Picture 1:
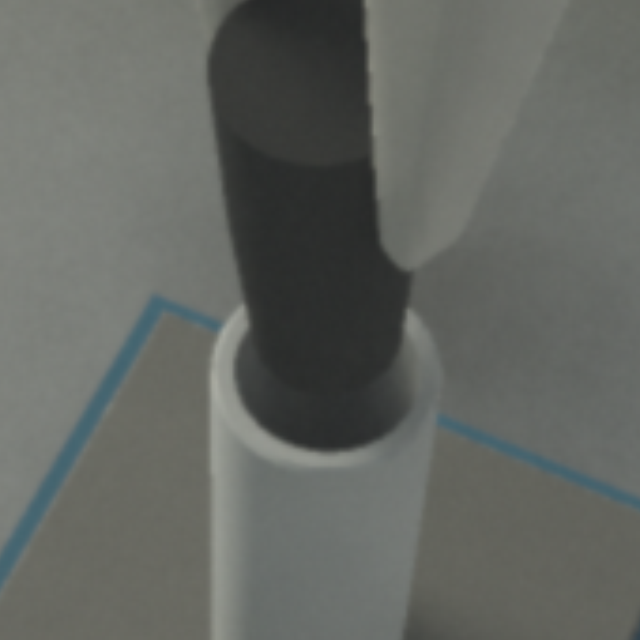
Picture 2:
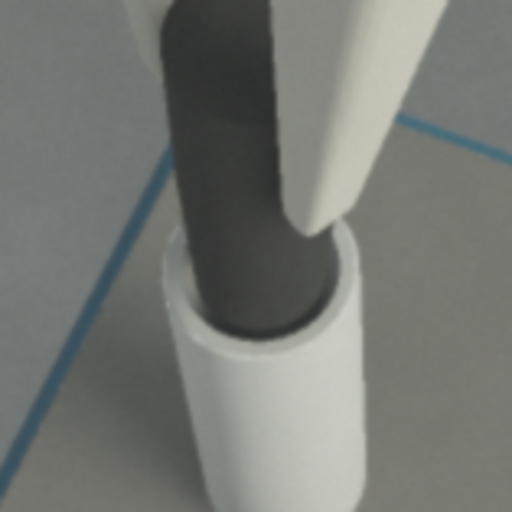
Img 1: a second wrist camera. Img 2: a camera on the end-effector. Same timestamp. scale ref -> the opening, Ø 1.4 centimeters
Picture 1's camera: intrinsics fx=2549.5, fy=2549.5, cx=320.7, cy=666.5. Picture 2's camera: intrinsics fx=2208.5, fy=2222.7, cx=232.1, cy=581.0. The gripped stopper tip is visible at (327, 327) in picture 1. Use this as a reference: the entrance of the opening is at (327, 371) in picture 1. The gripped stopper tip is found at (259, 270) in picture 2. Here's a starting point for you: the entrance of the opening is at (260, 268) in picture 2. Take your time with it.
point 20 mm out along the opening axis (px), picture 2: (245, 152)
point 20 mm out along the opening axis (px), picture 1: (338, 216)

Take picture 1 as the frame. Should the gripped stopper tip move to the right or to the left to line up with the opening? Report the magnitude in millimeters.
0 mm
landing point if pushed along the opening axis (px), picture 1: (325, 350)

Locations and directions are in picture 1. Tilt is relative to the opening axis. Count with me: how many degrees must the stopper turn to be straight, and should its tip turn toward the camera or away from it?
3 degrees, toward the camera.

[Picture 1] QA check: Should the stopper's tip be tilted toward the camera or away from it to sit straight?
The tip should be tilted 3° toward the camera.

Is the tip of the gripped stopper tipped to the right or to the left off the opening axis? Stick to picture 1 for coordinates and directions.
right
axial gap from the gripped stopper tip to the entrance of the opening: 3 mm

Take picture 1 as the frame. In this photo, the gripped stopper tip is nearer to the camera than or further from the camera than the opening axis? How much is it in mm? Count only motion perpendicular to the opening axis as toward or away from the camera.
2 mm further

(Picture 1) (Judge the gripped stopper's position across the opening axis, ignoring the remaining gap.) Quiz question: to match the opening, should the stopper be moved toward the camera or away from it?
Toward it
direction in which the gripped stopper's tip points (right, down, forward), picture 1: [0.02, 0.37, 0.93]
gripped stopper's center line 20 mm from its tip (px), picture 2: (258, 139)
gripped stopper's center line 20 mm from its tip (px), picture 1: (323, 179)
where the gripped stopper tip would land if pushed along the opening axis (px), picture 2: (261, 287)
